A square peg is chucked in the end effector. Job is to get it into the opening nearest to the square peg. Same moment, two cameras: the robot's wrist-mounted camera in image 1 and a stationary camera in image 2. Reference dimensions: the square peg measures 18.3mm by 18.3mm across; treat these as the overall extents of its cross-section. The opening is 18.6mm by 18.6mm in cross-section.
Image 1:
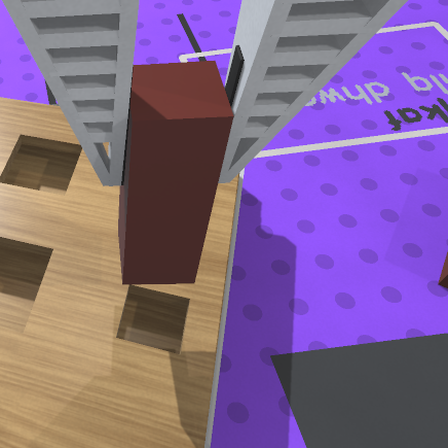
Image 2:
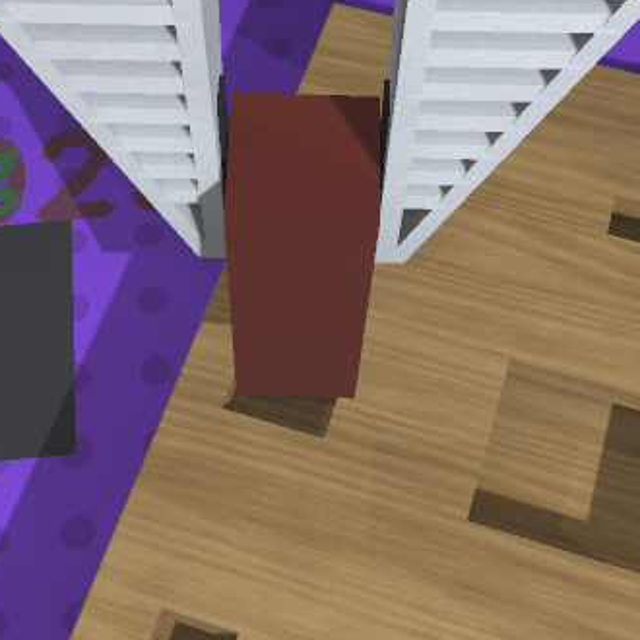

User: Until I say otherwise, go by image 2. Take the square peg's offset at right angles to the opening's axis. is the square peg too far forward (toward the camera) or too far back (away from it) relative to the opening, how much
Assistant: too far forward, 6 mm
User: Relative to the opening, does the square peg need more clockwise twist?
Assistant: Yes.
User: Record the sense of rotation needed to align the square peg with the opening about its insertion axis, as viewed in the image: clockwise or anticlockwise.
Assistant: clockwise
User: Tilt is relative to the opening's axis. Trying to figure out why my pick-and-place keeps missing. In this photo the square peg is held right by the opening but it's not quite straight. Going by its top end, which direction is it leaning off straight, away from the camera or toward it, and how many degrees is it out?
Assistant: Toward the camera, 4°
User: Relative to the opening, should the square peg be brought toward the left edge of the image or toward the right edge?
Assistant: It should be brought toward the left edge.
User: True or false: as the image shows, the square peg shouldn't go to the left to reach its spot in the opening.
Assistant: False
